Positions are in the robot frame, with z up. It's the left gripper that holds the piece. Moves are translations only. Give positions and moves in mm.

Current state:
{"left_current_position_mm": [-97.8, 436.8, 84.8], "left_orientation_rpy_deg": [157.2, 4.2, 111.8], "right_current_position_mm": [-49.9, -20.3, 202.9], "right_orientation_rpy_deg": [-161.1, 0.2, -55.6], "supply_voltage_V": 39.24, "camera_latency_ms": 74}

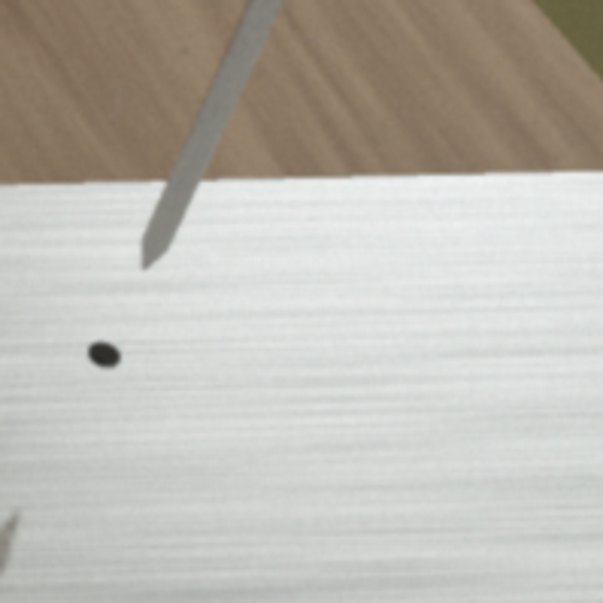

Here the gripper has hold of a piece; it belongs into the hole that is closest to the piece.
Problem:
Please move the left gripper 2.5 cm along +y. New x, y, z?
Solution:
[-97.8, 461.8, 84.8]
